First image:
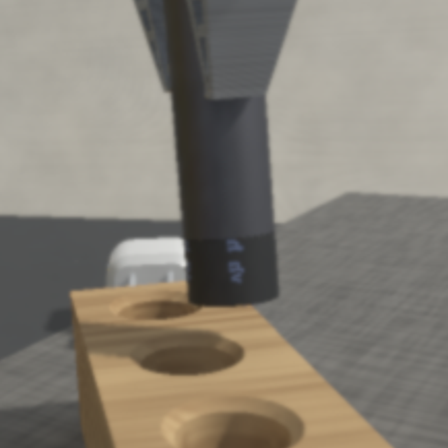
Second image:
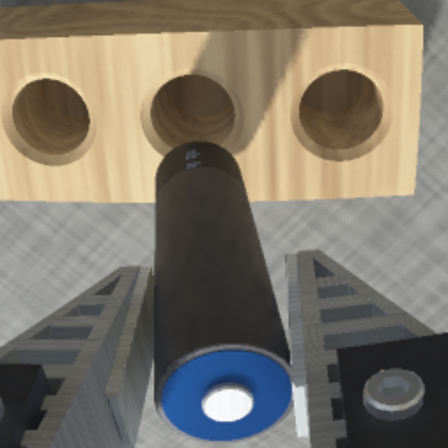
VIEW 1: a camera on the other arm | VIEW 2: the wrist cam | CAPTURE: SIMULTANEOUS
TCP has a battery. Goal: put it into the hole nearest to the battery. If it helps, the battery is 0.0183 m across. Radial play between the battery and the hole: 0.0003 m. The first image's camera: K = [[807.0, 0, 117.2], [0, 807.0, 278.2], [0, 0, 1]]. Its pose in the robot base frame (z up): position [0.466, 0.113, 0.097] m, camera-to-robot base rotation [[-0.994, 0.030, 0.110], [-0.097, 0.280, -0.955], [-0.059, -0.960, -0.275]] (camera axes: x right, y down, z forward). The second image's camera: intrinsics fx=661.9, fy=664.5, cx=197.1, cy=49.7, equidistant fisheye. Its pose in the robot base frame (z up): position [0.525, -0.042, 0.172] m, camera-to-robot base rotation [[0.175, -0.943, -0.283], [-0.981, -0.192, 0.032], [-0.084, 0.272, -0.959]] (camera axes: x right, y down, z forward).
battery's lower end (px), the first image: (233, 299)
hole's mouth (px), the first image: (187, 353)
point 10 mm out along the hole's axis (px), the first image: (185, 305)
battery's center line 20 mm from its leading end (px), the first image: (226, 199)
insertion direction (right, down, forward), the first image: [0.06, 0.96, 0.27]
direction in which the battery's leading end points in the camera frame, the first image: [0.10, 0.99, 0.14]
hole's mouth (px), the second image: (191, 118)
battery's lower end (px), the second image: (198, 180)
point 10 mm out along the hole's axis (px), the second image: (187, 136)
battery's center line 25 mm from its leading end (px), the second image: (206, 240)
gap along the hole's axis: 9.7 mm
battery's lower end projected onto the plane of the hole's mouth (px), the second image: (202, 160)
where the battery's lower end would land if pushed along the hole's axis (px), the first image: (234, 345)
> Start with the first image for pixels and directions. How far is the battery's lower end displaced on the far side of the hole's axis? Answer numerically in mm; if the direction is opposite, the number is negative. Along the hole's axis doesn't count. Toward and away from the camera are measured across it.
4.1
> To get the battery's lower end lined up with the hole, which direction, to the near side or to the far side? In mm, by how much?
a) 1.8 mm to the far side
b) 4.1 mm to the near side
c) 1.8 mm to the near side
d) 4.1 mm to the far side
b
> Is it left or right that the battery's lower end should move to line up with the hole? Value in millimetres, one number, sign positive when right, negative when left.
-9.6
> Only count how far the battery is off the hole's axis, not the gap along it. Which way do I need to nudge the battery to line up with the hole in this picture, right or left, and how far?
Left, 9.6 mm
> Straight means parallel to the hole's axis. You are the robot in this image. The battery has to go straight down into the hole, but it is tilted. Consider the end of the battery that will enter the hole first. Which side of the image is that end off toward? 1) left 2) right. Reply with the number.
2
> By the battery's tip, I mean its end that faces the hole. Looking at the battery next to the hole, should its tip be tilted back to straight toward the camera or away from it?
Its tip should be tilted back away from the camera.
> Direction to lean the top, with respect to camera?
Toward the camera.
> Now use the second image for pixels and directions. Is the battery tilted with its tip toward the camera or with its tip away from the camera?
It's tilted 3° with its tip away from the camera.
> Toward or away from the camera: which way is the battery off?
Away from the camera
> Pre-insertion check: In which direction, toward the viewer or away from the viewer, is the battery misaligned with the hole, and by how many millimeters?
Away from the viewer, 9.5 mm
